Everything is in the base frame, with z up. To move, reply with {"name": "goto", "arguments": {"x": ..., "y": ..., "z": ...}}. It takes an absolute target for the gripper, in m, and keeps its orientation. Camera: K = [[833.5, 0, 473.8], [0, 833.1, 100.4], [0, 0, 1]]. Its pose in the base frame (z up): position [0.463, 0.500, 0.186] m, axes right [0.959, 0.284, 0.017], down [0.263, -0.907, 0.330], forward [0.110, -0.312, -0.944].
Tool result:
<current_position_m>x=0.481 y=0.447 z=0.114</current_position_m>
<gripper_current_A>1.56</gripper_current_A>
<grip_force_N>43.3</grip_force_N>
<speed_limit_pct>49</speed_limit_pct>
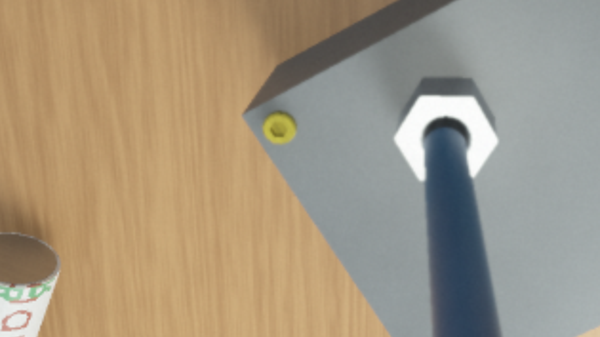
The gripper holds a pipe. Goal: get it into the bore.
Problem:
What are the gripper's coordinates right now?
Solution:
x=0.481 y=0.447 z=0.114

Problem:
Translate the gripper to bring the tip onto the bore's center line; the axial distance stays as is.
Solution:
{"name": "goto", "arguments": {"x": 0.481, "y": 0.447, "z": 0.114}}
